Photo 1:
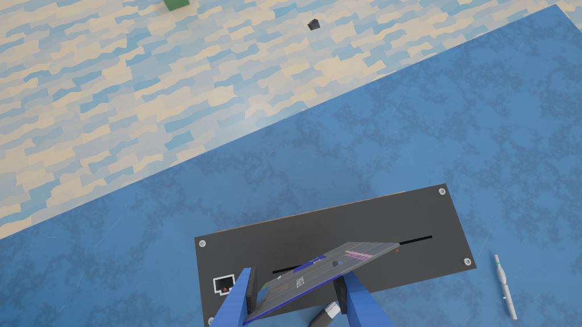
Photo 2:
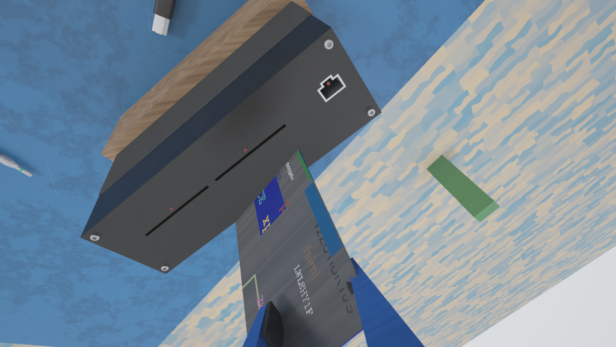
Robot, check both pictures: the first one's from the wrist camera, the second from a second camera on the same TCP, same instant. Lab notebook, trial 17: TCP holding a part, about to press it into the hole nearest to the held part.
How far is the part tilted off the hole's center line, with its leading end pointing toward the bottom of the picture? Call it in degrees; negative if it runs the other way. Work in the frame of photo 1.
0
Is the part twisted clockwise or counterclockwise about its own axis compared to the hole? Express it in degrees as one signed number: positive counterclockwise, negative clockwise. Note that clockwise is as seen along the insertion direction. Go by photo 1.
13
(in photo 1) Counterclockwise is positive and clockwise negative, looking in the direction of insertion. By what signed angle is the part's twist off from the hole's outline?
+13°
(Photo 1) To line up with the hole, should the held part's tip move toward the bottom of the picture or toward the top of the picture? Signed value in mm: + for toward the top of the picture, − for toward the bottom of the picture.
-2.9
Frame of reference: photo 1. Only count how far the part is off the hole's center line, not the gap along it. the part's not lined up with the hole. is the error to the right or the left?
to the left
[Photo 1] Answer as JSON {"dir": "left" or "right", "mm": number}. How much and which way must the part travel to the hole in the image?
{"dir": "right", "mm": 4.1}
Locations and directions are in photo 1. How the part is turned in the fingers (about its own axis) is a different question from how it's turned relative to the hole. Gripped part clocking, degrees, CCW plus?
+22°
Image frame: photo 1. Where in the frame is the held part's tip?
(307, 262)
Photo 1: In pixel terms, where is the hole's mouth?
(311, 263)
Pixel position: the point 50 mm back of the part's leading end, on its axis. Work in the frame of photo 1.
(312, 272)
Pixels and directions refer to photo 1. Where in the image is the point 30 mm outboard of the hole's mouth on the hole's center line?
(314, 267)
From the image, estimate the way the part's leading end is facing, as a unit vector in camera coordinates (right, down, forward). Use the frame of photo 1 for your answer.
[0.01, 0.27, 0.96]
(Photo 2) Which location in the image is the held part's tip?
(265, 188)
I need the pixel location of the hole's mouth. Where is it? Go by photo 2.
(249, 153)
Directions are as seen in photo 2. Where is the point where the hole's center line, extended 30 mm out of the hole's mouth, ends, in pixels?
(255, 184)
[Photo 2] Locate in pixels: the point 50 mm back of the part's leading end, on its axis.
(285, 268)
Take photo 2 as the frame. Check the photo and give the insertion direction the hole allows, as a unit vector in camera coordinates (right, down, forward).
[-0.26, -0.57, 0.78]
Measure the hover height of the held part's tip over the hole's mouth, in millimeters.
33.0 mm
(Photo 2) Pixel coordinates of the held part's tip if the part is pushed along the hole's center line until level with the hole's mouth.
(257, 153)
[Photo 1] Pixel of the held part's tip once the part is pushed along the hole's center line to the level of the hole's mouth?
(305, 259)
